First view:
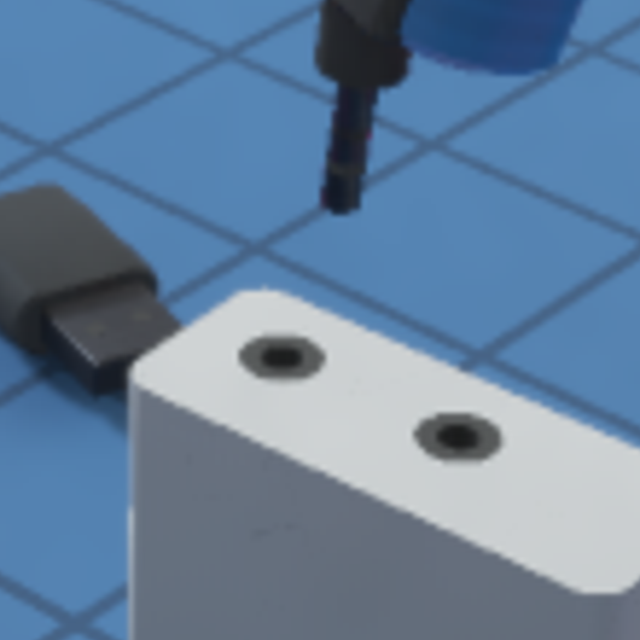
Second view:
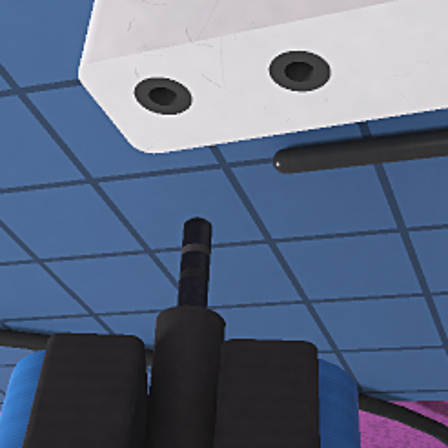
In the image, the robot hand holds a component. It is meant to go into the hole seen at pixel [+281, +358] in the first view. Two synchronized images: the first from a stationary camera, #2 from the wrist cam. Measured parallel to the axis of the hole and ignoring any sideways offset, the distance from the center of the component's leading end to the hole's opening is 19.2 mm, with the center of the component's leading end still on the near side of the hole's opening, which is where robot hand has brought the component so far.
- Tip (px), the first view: (338, 207)
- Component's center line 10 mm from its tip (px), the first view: (354, 106)
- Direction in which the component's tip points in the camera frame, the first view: [-0.12, 0.83, 0.54]
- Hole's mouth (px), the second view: (163, 96)
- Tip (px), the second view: (198, 222)
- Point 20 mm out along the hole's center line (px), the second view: (140, 225)
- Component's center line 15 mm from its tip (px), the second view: (190, 330)
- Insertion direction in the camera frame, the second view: [0.11, -0.88, 0.45]
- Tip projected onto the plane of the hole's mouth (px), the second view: (216, 97)
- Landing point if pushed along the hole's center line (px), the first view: (329, 396)
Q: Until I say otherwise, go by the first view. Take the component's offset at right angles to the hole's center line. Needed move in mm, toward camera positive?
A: -5.7 mm
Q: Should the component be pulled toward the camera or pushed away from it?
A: pushed
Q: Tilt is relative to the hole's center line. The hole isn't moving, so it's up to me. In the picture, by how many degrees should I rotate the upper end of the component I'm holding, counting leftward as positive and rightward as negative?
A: 5°
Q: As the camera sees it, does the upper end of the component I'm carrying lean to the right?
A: Yes
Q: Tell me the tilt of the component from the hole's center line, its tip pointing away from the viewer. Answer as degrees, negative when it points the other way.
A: 1
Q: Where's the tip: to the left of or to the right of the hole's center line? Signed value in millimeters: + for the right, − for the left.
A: 4.3
